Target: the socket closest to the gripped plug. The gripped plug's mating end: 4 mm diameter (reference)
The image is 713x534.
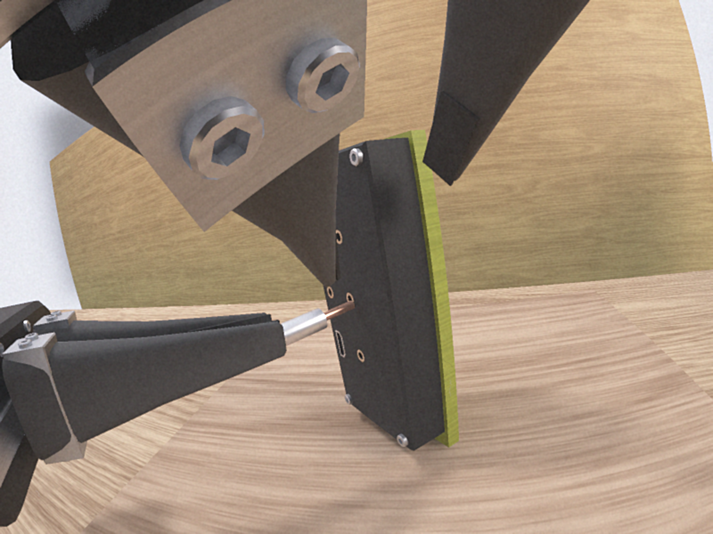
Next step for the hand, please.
Tilt the gripped plug's back end 4.1° toward the top of the picture and 2.0° away from the viewer, pivoting on its tip. Shift the gripped plug 3 mm toward the top of the picture and 5 mm away from the viewer. Then slide it straight in.
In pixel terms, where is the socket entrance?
(350, 299)
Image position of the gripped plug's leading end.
(353, 304)
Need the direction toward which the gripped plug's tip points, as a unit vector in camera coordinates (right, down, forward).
[0.81, -0.32, 0.49]
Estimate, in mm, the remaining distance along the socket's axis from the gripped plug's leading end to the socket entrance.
2 mm
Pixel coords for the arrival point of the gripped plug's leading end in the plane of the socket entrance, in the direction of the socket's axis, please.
(356, 303)
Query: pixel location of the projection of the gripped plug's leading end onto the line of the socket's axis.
(347, 300)
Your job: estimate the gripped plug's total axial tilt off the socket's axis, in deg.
4.6°
